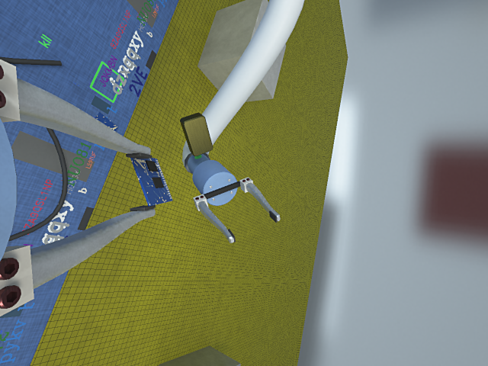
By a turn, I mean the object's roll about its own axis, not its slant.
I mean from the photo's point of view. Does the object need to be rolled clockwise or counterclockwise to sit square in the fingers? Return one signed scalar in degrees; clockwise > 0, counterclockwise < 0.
+17
